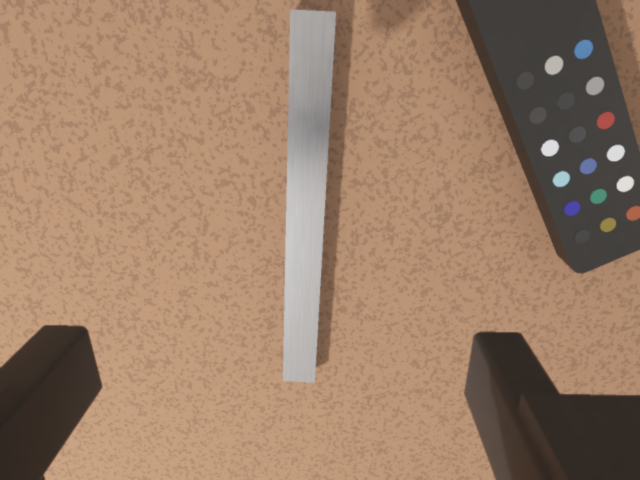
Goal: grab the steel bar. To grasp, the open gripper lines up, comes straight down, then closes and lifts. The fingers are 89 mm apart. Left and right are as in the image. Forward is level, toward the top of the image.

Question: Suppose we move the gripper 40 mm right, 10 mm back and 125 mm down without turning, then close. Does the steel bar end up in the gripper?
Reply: No.

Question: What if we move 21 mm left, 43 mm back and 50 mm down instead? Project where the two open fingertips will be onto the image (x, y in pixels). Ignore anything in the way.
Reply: (131, 358) and (360, 362)

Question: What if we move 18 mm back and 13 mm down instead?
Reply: (134, 374) and (444, 380)

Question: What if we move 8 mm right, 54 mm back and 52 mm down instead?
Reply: (209, 380) and (433, 384)

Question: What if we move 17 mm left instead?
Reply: (32, 351) and (396, 357)

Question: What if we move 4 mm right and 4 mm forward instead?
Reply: (111, 340) and (484, 346)

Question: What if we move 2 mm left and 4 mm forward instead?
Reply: (89, 341) and (461, 347)

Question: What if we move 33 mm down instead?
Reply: (151, 285) and (437, 289)
